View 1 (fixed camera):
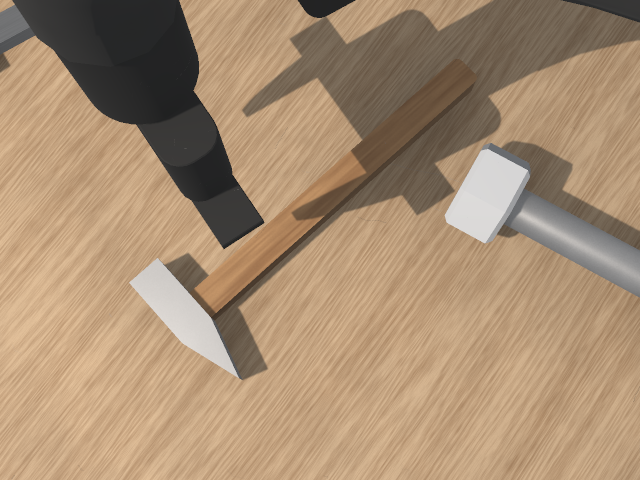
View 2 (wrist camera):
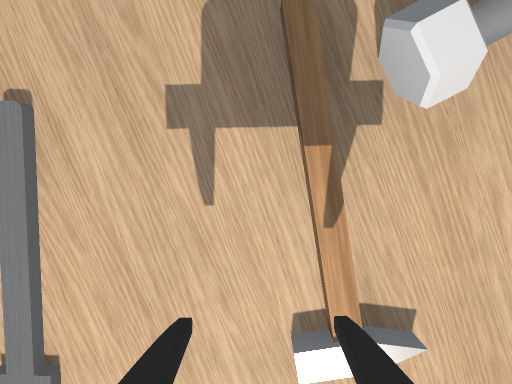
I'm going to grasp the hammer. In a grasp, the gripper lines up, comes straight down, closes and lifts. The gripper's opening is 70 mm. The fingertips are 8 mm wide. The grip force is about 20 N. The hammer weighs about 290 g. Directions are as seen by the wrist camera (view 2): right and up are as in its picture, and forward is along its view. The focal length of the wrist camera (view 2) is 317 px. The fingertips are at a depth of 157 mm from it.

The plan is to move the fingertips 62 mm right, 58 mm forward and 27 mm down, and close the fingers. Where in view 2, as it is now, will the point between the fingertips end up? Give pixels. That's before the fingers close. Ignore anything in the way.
(353, 327)

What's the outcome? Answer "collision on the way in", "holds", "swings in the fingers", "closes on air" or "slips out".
holds

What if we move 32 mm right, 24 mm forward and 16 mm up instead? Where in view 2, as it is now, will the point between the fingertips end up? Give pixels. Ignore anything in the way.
(318, 277)

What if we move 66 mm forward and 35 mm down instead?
(260, 334)

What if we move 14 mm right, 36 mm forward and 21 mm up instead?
(284, 264)

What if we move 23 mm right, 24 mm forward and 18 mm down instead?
(302, 337)

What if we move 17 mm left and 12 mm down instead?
(229, 348)

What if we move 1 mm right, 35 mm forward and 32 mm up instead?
(263, 246)

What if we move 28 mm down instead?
(263, 379)

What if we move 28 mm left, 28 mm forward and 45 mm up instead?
(214, 225)
